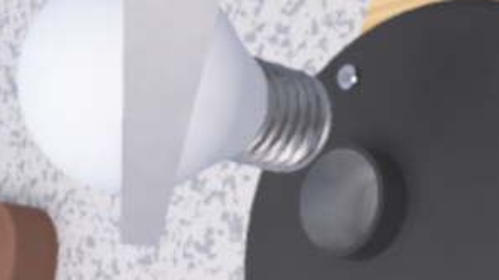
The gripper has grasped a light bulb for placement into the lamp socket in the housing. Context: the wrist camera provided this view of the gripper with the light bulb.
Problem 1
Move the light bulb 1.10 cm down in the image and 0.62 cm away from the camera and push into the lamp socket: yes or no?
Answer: No. Tilt the light bulb's rear end 5 degrees away from the camera, pivoting on its leading end. Then make that move, and guide it straight in.
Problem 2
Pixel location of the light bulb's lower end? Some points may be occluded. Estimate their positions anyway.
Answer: (292, 122)
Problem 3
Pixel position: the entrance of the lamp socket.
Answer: (337, 199)
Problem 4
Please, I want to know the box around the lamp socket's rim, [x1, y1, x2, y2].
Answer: [299, 149, 377, 250]
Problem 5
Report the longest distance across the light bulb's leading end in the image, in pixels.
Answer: 95
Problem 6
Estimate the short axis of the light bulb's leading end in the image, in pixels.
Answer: 73
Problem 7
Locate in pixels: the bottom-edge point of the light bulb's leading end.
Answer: (281, 168)
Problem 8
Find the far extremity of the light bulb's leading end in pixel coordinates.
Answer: (257, 115)
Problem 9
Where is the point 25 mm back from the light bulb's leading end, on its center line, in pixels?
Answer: (188, 95)
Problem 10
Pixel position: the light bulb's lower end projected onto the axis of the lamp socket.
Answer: (251, 182)
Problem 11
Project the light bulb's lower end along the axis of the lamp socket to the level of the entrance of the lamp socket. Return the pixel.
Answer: (378, 143)
